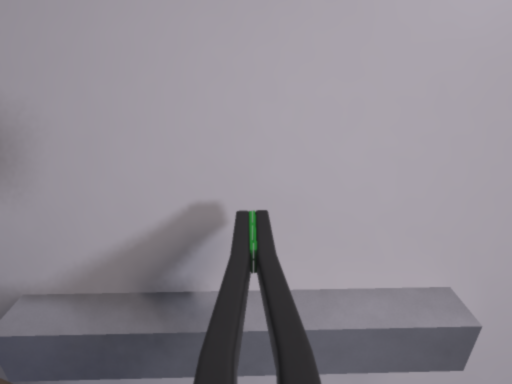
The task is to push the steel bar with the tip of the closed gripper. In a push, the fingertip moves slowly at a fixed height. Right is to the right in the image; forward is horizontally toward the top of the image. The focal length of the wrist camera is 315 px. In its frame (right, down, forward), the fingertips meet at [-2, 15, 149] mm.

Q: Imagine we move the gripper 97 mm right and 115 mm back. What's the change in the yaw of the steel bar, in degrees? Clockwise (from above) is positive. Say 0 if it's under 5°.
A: 19

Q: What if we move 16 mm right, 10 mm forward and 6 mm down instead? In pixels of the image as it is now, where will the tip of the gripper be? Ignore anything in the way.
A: [284, 197]

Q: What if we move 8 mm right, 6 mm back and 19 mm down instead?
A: [267, 214]

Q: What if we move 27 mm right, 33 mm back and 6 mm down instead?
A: [302, 268]

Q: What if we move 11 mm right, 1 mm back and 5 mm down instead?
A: [275, 218]
